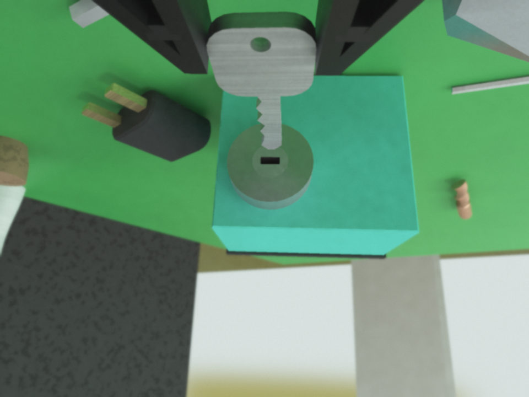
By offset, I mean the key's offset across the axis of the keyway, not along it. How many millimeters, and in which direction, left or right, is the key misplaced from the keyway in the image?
1 mm, right

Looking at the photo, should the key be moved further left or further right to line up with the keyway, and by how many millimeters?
Further left, 1 mm

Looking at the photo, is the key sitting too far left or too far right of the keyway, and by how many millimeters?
Too far right, 1 mm

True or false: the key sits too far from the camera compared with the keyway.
False
